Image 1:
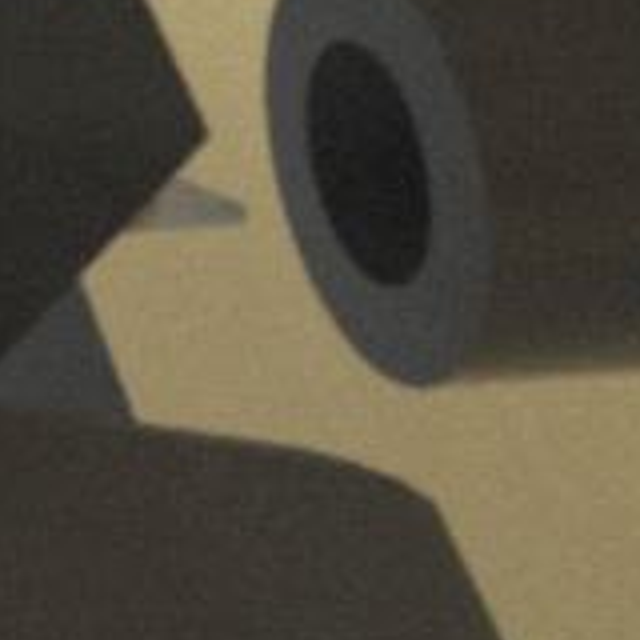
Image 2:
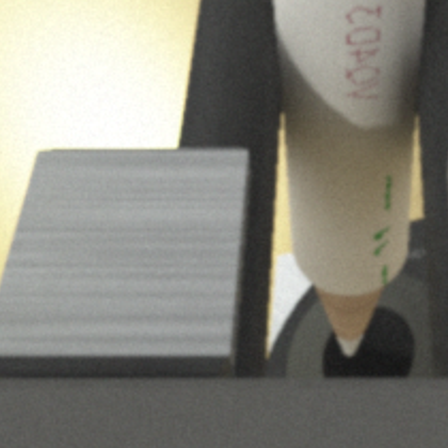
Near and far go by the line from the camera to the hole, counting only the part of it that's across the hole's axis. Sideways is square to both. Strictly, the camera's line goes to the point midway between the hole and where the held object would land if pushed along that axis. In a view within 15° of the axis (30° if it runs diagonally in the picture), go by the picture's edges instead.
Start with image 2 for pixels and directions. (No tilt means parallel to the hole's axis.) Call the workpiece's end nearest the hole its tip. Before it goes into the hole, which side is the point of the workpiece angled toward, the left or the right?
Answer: It's angled toward the left.

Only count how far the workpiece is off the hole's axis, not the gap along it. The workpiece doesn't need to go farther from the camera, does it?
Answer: Yes, it does.

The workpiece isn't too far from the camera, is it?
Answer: No, it isn't.
